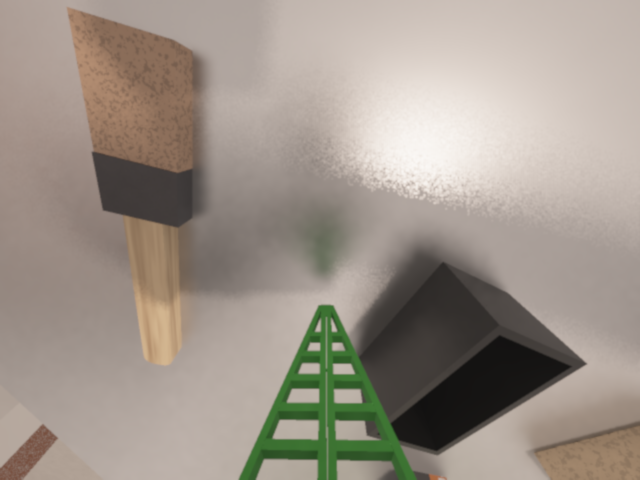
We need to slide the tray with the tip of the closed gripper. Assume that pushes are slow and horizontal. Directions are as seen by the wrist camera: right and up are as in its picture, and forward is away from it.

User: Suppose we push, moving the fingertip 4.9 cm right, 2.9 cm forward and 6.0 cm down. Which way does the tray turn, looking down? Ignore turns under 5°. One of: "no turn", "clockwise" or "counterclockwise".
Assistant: counterclockwise

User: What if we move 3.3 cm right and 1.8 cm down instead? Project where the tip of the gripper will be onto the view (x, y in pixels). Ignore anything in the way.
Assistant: [384, 339]

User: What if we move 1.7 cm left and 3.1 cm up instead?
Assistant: [296, 252]

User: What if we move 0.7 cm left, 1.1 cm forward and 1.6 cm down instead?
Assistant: [313, 329]
